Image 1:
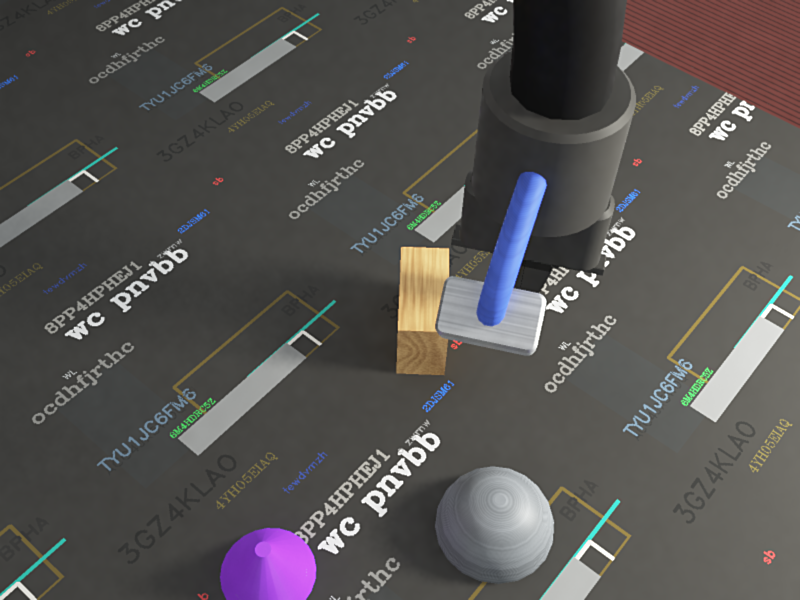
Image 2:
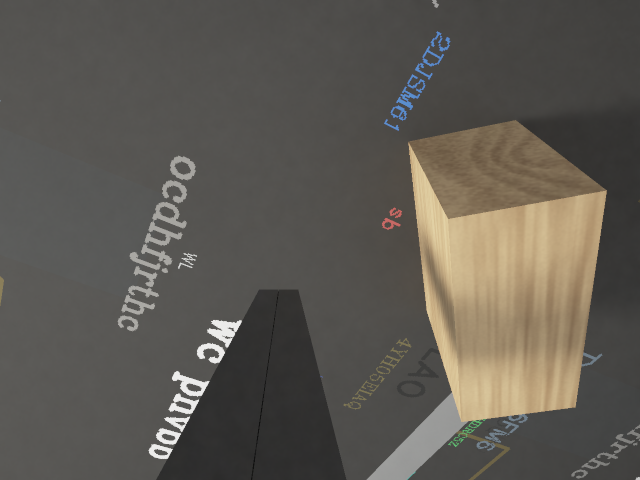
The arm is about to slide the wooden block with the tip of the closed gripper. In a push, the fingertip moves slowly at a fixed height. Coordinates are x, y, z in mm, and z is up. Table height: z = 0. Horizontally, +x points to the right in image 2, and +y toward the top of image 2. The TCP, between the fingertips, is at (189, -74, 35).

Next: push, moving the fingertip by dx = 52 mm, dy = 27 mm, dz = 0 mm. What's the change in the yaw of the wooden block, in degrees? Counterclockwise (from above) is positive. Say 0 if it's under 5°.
-32

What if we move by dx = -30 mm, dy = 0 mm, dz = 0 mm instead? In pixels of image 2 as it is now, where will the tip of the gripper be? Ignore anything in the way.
(166, 309)

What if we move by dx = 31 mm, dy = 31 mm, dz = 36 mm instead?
(450, 311)

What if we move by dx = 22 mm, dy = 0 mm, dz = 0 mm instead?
(362, 309)

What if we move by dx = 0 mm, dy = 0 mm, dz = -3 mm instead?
(281, 302)

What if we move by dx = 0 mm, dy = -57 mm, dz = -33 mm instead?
(293, 365)

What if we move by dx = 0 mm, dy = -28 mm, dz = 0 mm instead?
(284, 380)

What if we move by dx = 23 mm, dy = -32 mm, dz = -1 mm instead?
(359, 386)
